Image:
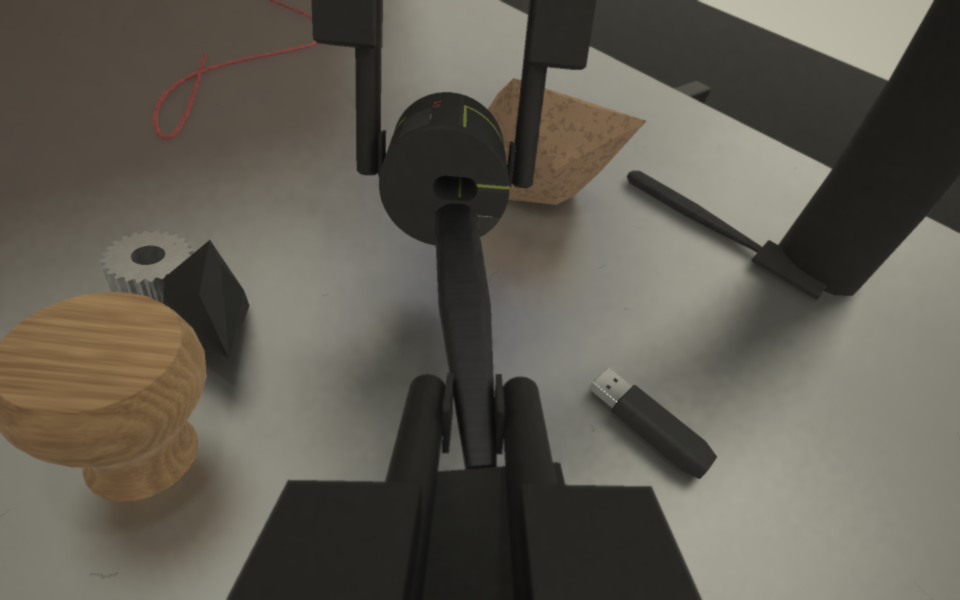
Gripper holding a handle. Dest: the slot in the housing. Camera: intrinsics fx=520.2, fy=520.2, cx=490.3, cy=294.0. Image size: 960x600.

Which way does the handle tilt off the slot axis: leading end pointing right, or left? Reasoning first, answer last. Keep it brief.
Leading end at [455, 209]
50 mm back along its center line: [465, 314]
If it were straight, that would be at [450, 302]
The difference has a component of 16.4 px right
At about 4.03 px/mm, that's 16.4 / 4.03 = 4.1 mm
Its tail end leans asin(4.1 / 50) = 5° that way, so its leading end points left
Final answer: Left
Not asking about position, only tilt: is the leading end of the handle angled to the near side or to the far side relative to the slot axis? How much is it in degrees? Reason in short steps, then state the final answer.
Leading end at [455, 209]
50 mm back along its center line: [465, 314]
If it were straight, that would be at [450, 302]
The difference has a component of 12.0 px to the far side
At about 3.18 px/mm, that's 12.0 / 3.18 = 3.8 mm
Its tail end leans asin(3.8 / 50) = 4° that way, so its leading end points to the near side
Final answer: Near side, 4 deg
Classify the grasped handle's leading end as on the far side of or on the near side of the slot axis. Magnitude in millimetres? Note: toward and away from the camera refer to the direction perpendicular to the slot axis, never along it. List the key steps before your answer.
Leading end at [455, 209], slot at [455, 188]
Gap along the axis ≈ 11.3 mm
Pushed straight in, it lands at [455, 194]
Its miss has a component of 5.3 px to the far side
Scale that way ≈ 2.71 px/mm
Offset = 5.3 / 2.71 = 2.0 mm
Final answer: Far side, 2.0 mm
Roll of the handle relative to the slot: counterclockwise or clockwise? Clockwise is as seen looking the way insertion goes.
Counterclockwise
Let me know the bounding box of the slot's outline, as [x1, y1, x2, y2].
[432, 175, 477, 201]
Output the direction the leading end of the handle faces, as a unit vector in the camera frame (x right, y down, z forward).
[-0.11, -0.65, 0.75]
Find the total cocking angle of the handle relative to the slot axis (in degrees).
6 deg
